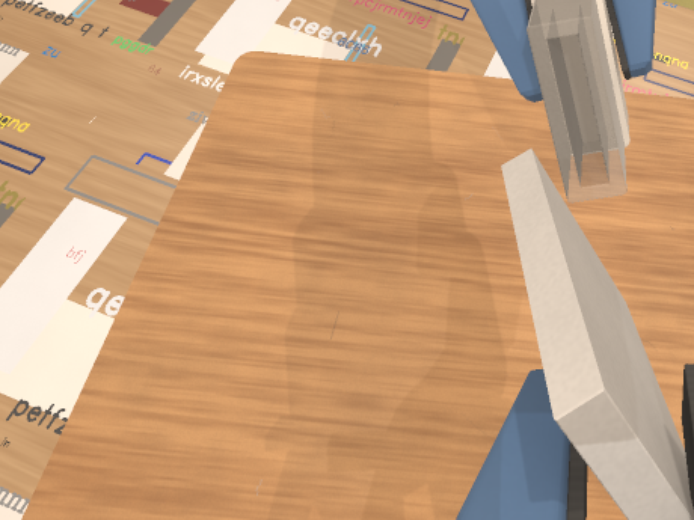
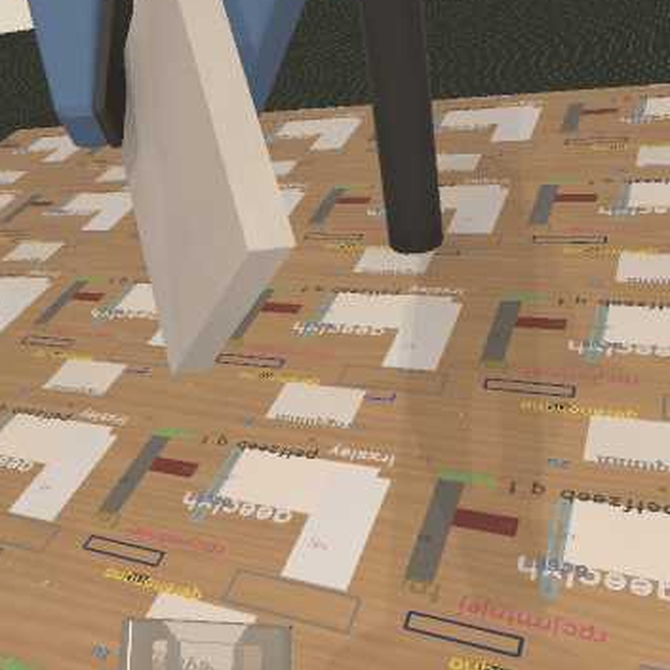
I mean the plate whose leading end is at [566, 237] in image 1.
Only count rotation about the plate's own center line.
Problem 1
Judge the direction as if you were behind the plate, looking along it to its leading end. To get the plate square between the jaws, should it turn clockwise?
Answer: Yes
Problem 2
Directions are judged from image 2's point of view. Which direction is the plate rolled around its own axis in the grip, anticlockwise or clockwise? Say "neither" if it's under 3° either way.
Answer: Clockwise
